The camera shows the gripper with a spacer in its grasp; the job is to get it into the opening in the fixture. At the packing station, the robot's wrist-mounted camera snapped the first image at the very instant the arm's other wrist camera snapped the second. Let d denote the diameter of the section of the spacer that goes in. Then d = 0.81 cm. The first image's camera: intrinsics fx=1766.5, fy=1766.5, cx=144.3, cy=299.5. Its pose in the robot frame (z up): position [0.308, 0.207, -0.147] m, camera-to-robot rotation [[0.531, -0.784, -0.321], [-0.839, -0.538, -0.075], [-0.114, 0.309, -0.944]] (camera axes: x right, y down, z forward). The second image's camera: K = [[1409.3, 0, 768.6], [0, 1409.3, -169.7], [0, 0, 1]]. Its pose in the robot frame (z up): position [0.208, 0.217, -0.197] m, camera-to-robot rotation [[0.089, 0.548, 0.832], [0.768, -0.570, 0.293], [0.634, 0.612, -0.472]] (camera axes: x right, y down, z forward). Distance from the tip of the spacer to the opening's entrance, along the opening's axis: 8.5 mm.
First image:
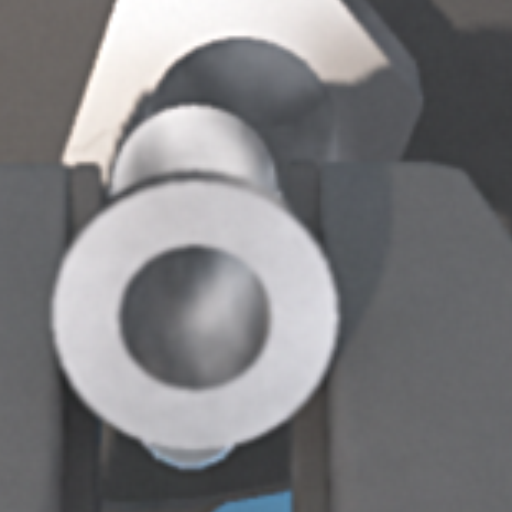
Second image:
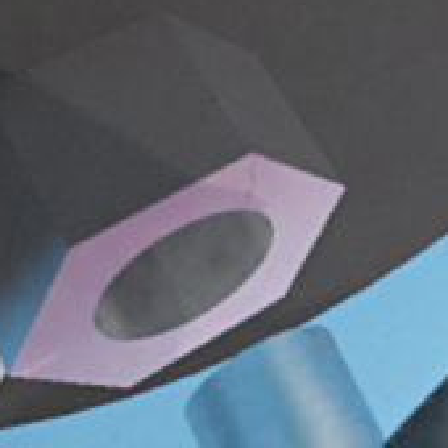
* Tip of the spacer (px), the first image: (194,186)
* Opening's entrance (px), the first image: (240,132)
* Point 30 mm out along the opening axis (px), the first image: (190,305)
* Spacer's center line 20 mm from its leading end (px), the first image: (194,314)
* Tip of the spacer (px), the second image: (259,374)
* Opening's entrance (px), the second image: (187,275)
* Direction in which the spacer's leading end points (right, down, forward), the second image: [-0.58, -0.68, 0.45]
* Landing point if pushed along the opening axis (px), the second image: (190,255)
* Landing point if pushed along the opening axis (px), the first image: (208,147)

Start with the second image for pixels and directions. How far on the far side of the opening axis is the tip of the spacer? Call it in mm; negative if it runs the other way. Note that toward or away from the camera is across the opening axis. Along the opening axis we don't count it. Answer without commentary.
-1.8

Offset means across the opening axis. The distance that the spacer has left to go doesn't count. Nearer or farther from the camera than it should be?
nearer

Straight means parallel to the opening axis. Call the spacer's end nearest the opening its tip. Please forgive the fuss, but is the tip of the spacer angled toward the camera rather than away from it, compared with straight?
Yes

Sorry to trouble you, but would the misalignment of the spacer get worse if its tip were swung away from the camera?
No

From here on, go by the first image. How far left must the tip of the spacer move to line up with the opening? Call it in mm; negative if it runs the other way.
-1.7

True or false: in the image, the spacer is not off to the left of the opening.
False
